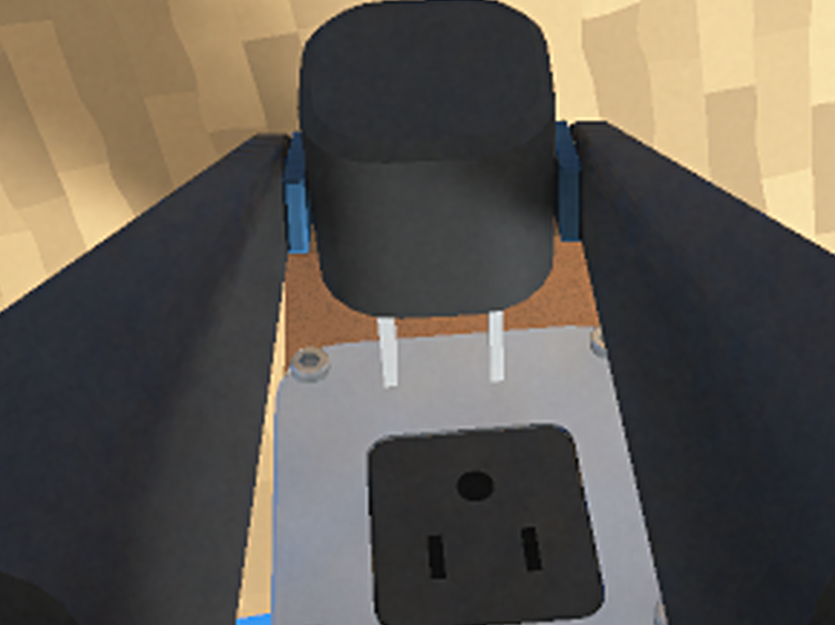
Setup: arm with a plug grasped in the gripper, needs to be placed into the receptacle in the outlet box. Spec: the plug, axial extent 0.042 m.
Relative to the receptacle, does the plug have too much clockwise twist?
Yes.
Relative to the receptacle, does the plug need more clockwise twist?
No.
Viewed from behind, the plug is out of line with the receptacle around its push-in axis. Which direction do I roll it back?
Counterclockwise
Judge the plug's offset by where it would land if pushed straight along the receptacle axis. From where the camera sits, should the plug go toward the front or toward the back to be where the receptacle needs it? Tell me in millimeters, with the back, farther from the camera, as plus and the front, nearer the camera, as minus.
-2 mm
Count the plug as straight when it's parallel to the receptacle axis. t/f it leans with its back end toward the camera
true
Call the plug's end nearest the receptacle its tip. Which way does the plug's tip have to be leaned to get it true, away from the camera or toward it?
Toward
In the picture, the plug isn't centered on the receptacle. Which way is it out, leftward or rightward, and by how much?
Leftward, 4 mm
